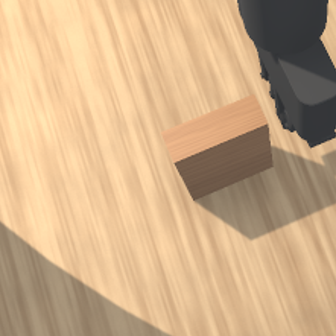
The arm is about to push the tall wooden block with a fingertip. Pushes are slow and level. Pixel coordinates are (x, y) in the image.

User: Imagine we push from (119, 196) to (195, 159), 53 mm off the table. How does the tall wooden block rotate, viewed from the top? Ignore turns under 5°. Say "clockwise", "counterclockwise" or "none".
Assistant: none

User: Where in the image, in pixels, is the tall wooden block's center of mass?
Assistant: (221, 151)

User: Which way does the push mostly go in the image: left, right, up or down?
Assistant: right
